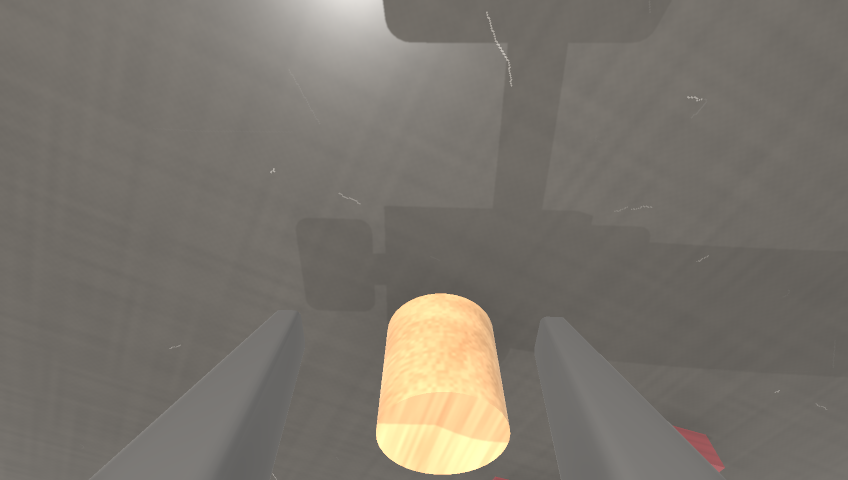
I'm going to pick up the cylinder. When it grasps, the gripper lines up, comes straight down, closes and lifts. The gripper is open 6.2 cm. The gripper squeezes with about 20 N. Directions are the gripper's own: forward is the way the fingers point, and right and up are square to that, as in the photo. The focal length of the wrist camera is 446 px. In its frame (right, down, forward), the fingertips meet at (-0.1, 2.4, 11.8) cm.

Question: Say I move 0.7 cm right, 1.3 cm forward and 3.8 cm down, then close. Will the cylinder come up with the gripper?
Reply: Yes

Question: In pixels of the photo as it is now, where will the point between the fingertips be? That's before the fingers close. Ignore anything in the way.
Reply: (440, 388)
